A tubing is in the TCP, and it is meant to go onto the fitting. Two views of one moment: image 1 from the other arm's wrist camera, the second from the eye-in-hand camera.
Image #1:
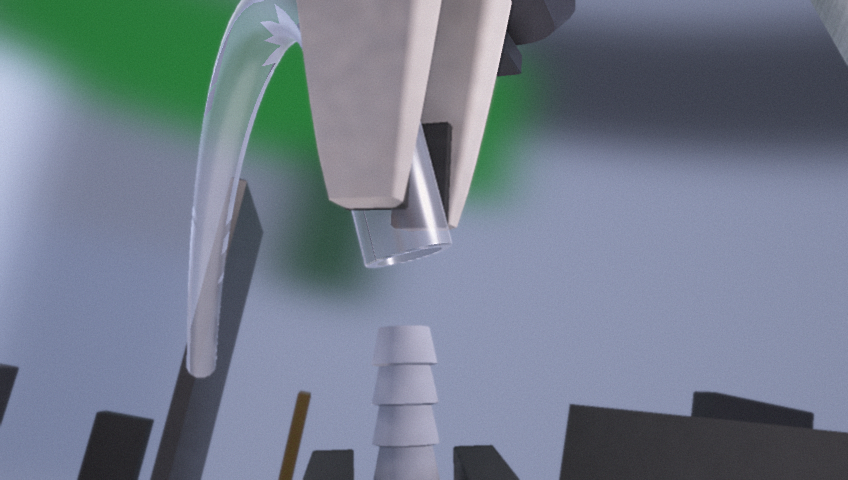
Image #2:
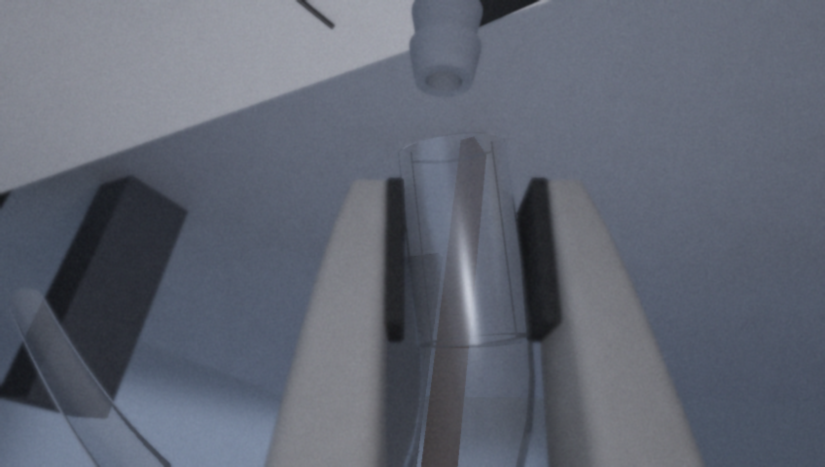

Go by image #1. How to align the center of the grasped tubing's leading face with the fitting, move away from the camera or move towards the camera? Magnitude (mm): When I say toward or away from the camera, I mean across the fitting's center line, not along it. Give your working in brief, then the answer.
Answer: Image #1: leading end at (409,256), fitting at (403,327)
Image #2: leading end at (451,149), fitting at (443,81)
Let g be the gap along the axis, d the offset away from image #1's camera, and s the offset to the right in image #1
s ≈ 1.2 mm
In image #1 it looks 12.4 mm out along the axis: 1.0 g - 0.09 d = 12.4
In image #2 it looks 1.5 mm across the axis (right is positive): -0.93 d - 0.36 s = 1.5
Solving: g = 12.2 mm, d = -2.1 mm
So: Away, 2.1 mm

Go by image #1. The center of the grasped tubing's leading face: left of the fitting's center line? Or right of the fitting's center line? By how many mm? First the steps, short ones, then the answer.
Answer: Leading end at (409,256), fitting at (403,327)
Gap along the axis ≈ 12.3 mm
Pushed straight on, it lands at (410,326)
Its miss has a component of 6.7 px right
Scale that way ≈ 5.77 px/mm
Offset = 6.7 / 5.77 = 1.2 mm
So: Right, 1.2 mm

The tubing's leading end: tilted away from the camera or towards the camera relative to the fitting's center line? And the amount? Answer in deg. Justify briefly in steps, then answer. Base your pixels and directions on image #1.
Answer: Leading end at (409,256)
10 mm back along its center line: (395,202)
If it were straight, that would be at (408,202)
The difference has a component of 1.2 px towards the camera
At about 1.52 px/mm, that's 1.2 / 1.52 = 0.8 mm
Its tail end leans asin(0.8 / 10) = 5° that way, so its leading end points away from the camera
So: Away, 5 degrees

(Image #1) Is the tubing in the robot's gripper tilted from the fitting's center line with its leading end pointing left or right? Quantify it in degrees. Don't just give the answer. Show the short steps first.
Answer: Leading end at (409,256)
10 mm back along its center line: (395,202)
If it were straight, that would be at (408,202)
The difference has a component of 12.6 px left
At about 5.61 px/mm, that's 12.6 / 5.61 = 2.2 mm
Its tail end leans asin(2.2 / 10) = 13° that way, so its leading end points right
So: Right, 13 degrees
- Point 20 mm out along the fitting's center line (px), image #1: (401,217)
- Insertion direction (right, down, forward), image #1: [0.02, 0.98, -0.22]
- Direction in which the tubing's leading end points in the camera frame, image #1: [0.25, 0.96, -0.13]
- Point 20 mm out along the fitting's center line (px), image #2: (438,203)
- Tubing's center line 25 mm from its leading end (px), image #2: (472,323)
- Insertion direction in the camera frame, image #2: [0.06, -0.95, 0.30]
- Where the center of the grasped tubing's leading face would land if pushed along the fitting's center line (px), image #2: (454,75)

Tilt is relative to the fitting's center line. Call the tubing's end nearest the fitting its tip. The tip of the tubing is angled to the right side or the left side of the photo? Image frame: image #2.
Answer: It is angled to the left side.

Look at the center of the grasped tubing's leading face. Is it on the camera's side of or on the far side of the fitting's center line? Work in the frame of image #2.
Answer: Camera's side

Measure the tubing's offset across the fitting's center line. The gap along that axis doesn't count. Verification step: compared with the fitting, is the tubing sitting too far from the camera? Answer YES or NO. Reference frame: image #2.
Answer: NO
